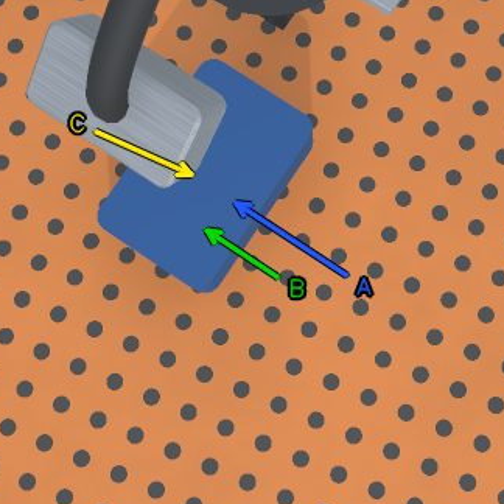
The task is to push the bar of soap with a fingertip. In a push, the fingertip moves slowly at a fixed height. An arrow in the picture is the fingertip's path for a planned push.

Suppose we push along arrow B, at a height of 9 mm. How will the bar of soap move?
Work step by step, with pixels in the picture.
The push goes from (277, 276) to (207, 230).
In the picture, it goes mostly left.
The center of mass is at (209, 177).
The push's line passes below the center of mass.
Pushing left, below the center of mass, turns it clockwise.
Answer: It slides, and turns clockwise by about 15° (seen from above).
